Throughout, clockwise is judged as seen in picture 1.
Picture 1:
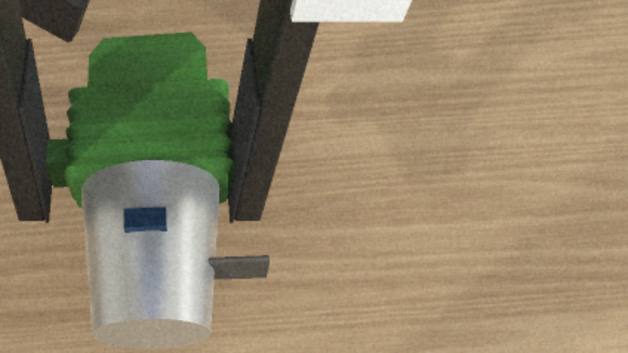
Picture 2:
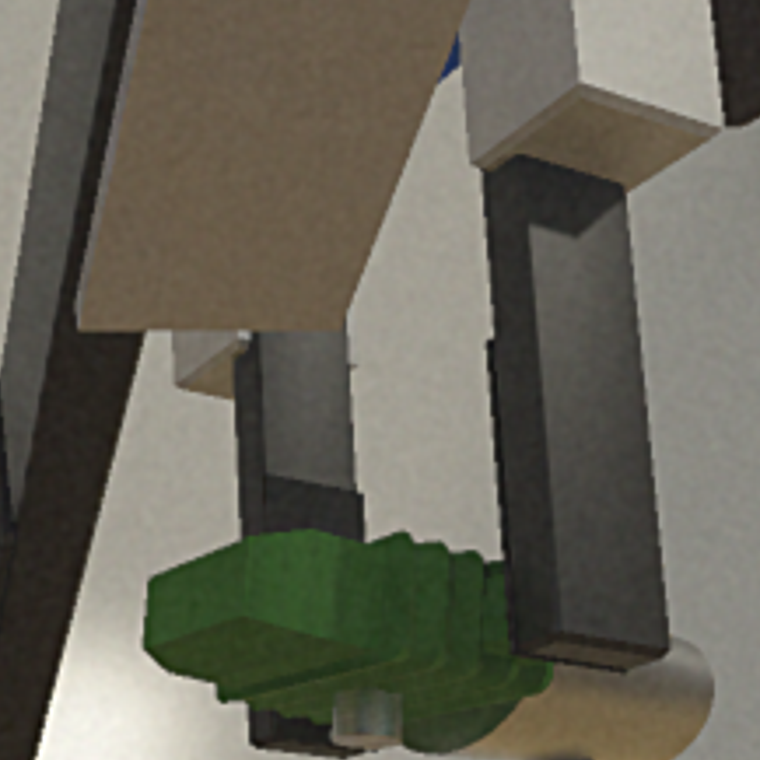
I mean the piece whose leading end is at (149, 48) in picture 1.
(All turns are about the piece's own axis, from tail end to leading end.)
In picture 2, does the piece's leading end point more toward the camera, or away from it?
toward
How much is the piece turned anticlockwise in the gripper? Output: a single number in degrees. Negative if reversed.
6
